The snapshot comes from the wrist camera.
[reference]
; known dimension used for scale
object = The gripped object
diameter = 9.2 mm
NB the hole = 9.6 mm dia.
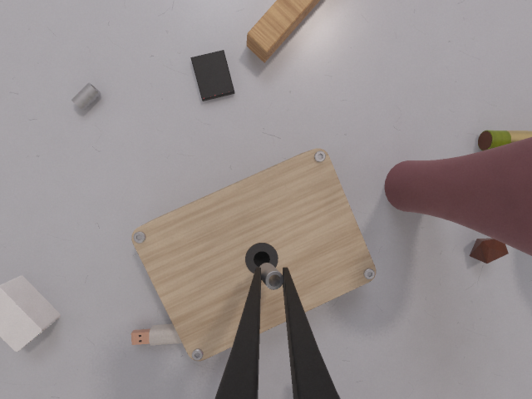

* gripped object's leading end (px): (266, 271)
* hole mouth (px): (261, 259)
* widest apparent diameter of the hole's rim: 16 px
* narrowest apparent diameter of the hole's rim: 16 px
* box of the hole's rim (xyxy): [253, 251, 269, 267]
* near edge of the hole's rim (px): (259, 251)
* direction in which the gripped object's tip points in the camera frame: [-0.26, -0.08, 0.96]
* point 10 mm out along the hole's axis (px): (263, 263)
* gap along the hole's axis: 23.6 mm
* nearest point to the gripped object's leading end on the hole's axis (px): (265, 270)
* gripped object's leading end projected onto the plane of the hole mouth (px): (262, 259)
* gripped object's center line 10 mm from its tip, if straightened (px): (268, 277)
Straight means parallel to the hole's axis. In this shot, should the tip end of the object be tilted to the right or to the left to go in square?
It should be tilted to the right.
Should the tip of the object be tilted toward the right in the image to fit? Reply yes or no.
yes
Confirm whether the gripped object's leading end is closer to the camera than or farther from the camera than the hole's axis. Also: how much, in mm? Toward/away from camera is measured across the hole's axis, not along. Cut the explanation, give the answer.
0.5 mm farther
